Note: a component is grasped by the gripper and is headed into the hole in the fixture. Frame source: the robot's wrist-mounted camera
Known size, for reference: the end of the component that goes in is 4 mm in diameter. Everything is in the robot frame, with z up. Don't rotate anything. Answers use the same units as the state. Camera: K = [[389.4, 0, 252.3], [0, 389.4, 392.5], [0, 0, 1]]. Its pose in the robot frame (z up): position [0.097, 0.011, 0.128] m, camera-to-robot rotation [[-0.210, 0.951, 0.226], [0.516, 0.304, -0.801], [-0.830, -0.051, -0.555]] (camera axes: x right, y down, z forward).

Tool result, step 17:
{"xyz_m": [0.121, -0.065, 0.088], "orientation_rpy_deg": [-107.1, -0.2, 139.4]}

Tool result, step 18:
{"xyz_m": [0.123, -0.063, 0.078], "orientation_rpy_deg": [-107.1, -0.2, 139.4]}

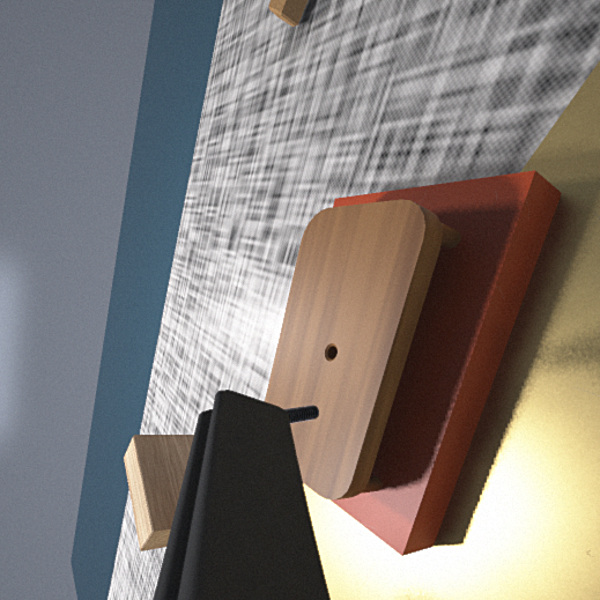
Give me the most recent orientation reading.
[-107.1, -0.2, 139.4]

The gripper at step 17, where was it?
[0.121, -0.065, 0.088]

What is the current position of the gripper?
[0.123, -0.063, 0.078]

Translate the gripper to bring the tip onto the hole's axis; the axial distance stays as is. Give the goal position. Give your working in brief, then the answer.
Now at [0.123, -0.063, 0.078]
Move by [-0.015, -0.016, 0.000]
x: 0.123 - 0.015 = 0.108
y: -0.063 - 0.016 = -0.079
z: 0.078 + 0.000 = 0.078
Answer: [0.108, -0.079, 0.078]
